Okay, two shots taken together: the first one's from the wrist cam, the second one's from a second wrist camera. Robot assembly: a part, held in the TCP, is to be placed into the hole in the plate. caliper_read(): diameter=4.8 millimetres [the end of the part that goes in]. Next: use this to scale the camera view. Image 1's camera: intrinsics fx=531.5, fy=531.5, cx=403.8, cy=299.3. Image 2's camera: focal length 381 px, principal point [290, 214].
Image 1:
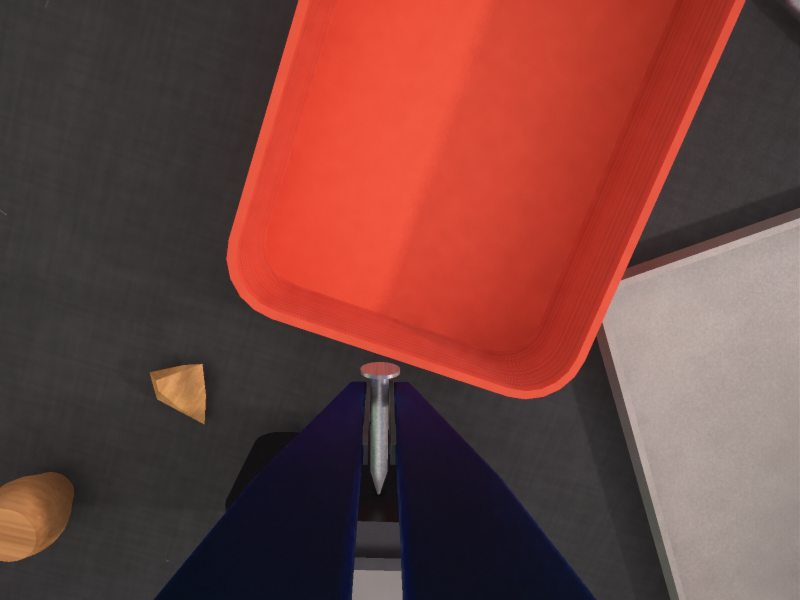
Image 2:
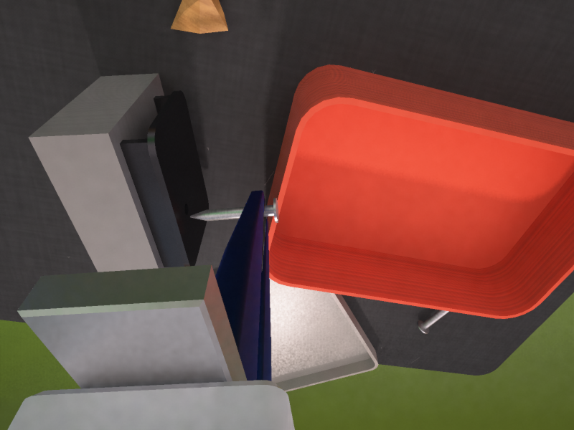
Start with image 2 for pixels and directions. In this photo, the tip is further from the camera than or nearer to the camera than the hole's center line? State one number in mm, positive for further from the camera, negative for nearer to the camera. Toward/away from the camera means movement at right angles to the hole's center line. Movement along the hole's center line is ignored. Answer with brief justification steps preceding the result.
Image 2: tip at [190, 216], hole at [186, 209]
Image 1: tip at [378, 493], hole at [378, 491]
Let g be the gap along the axis, d the offset away from image 2's camera, and s the offset downward in image 2
s ≈ 3.2 mm
In image 2 it looks 1.5 mm out along the axis: 0.96 g + 0.29 d = 1.5
In image 1 it looks 0.2 mm across the axis (right is positive): 0.58 d + 0.82 s = 0.2
Solving: g = 2.8 mm, d = -4.2 mm
Answer: -4.2
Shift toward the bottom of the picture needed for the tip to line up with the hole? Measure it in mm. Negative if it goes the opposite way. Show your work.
Tip at [190, 216], hole at [186, 209]
Gap along the axis ≈ 2.8 mm
Pushed straight in, it lands at [183, 216]
Its miss has a component of 7.4 px toward the bottom of the picture
Scale that way ≈ 2.32 px/mm
Offset = 7.4 / 2.32 = 3.2 mm
Answer: -3.2
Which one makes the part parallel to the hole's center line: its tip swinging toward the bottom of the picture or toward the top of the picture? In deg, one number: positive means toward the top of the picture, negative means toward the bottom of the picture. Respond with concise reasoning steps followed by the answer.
Tip at [190, 216]
30 mm back along its center line: [260, 211]
If it were straight, that would be at [260, 213]
The difference has a component of 2.1 px toward the top of the picture
At about 2.37 px/mm, that's 2.1 / 2.37 = 0.9 mm
Its back end leans asin(0.9 / 30) = 2° that way, so its tip points toward the bottom of the picture
Answer: 2
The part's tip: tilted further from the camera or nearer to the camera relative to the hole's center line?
further
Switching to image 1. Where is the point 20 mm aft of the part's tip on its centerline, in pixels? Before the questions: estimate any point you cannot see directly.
[379, 428]
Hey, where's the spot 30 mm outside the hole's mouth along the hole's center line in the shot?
[383, 395]
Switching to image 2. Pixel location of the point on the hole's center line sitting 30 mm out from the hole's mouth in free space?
[254, 206]
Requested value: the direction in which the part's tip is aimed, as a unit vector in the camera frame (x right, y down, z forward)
[-1.00, 0.07, 0.06]
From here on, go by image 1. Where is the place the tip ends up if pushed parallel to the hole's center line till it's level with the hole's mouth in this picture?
[378, 502]
